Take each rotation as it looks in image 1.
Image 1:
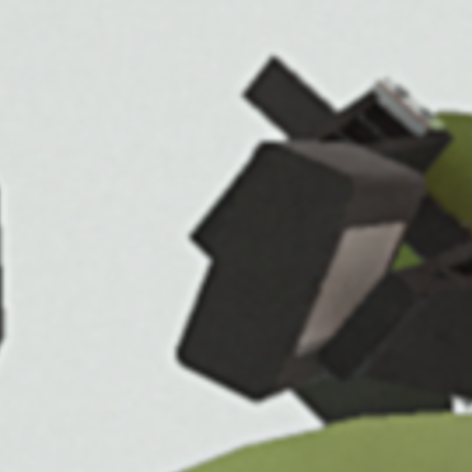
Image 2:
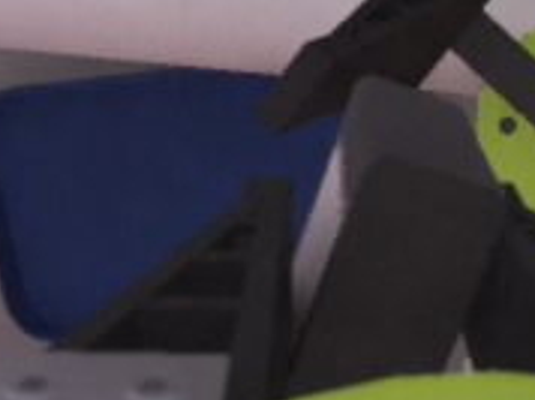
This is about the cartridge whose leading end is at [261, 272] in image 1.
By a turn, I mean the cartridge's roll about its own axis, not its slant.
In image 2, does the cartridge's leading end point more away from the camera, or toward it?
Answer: Away
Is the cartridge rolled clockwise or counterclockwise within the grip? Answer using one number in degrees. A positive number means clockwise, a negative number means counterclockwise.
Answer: -17.7
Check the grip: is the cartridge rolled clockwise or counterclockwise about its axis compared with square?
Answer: Counterclockwise
